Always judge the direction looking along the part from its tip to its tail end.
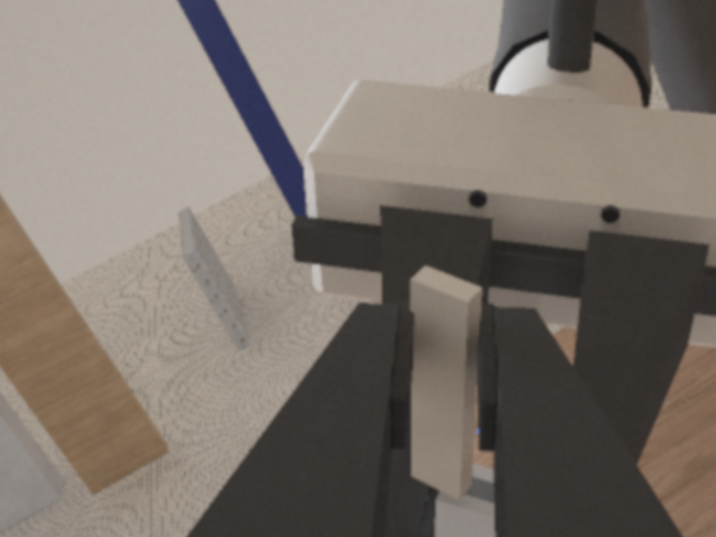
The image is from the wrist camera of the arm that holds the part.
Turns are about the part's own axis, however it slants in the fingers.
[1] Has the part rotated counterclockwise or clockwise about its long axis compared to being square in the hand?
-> Counterclockwise

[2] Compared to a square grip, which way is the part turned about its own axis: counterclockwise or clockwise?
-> Counterclockwise
